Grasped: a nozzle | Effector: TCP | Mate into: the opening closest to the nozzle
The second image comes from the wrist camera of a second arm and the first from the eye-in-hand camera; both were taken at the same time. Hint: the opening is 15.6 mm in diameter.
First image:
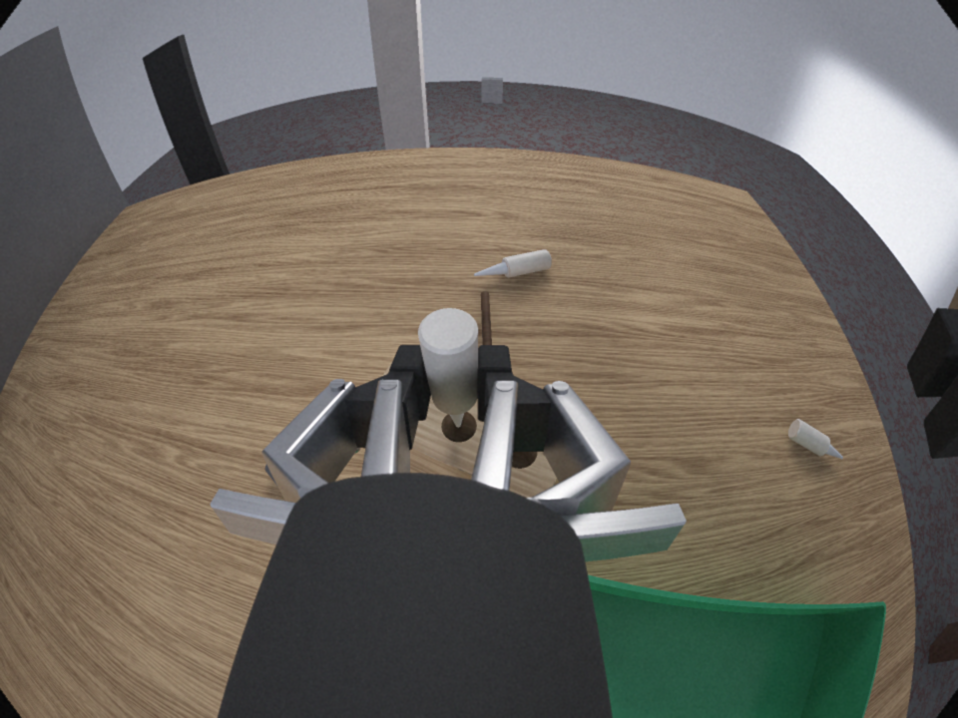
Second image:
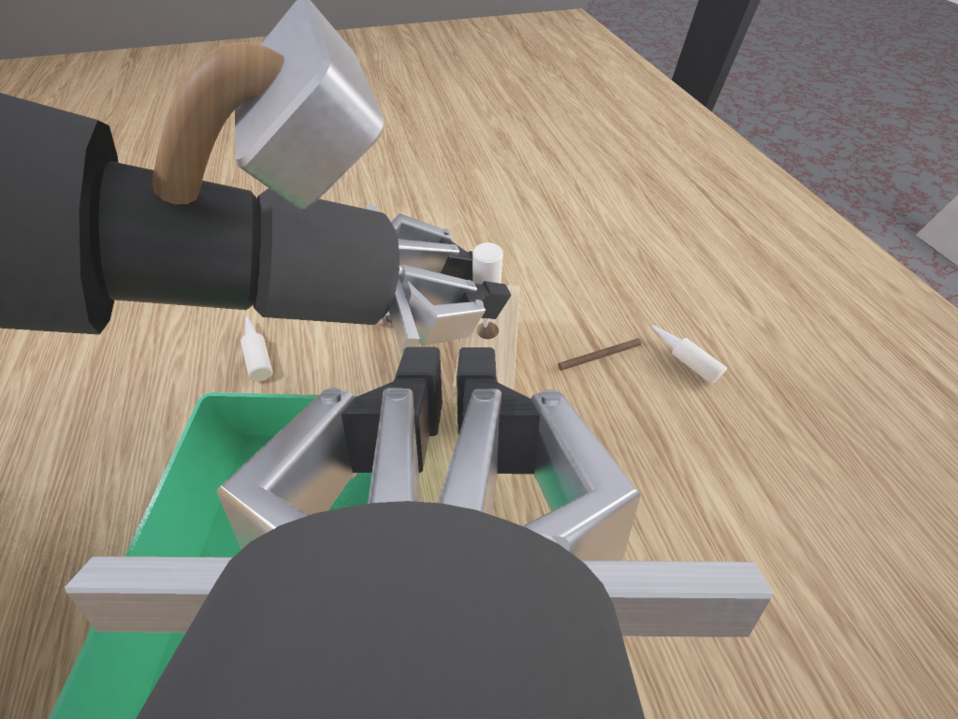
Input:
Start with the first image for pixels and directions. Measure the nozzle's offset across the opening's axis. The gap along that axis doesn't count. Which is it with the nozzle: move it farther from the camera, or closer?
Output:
Move it farther from the camera, 1.7 mm.
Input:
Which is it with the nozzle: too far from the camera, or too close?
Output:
Too close to the camera, 1.7 mm.
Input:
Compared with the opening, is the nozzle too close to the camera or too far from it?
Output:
Too close
